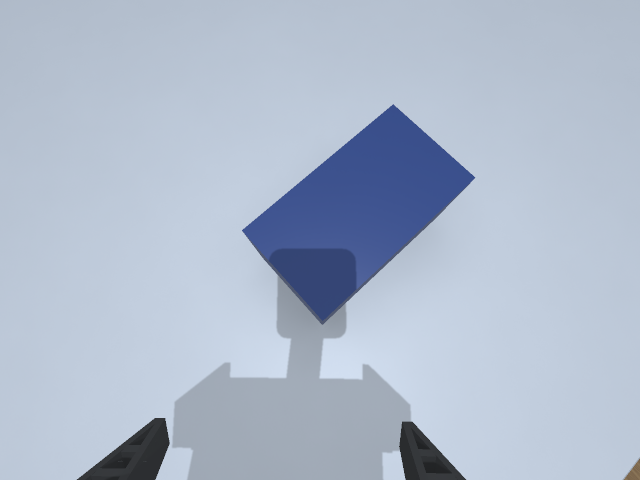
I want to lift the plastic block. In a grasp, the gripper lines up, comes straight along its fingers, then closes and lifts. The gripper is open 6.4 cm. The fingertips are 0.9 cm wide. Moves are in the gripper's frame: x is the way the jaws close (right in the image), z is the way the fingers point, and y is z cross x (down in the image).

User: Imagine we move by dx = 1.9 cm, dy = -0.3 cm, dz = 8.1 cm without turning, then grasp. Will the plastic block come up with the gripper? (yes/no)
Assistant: no
